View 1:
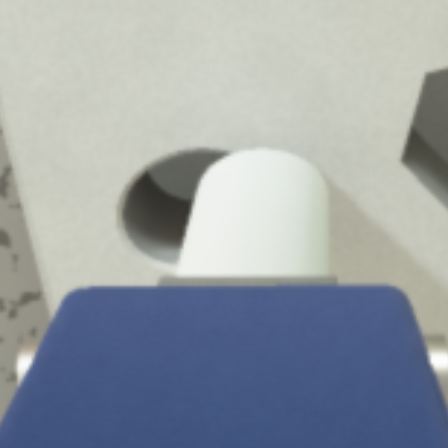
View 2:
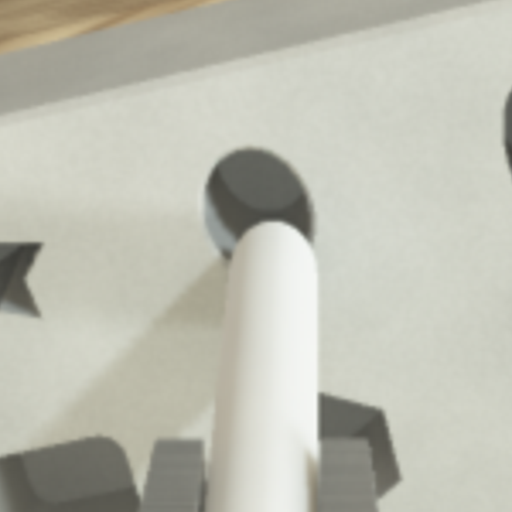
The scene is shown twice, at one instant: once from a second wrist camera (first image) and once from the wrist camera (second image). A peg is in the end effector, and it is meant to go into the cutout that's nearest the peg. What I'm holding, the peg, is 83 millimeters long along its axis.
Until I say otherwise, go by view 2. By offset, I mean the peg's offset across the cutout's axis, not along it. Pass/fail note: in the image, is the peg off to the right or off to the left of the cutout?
Off to the right
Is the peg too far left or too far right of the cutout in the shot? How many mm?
Right, 3 mm
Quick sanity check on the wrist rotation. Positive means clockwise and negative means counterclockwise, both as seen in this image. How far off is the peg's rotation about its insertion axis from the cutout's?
14°
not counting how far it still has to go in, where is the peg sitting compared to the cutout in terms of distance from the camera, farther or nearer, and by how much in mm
farther, 9 mm
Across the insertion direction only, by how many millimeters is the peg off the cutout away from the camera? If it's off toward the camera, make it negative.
+9 mm
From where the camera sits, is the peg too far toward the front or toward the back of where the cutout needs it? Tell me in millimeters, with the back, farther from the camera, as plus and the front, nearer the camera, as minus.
+9 mm
